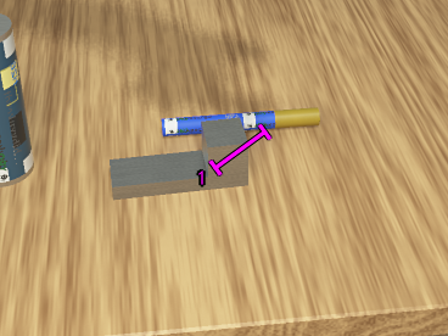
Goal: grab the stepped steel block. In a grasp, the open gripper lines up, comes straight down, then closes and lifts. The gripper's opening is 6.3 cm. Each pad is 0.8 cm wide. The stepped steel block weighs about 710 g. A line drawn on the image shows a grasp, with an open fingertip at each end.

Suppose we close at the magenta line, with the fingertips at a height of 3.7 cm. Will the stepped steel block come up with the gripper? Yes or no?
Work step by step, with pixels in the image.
Open fingertips: (215, 167) and (264, 131)
Way in: clear.
The fingers overlap it by 0.5 cm from their tips.
They meet a corner or a slope.
That's too steep for friction to hold.
Answer: No
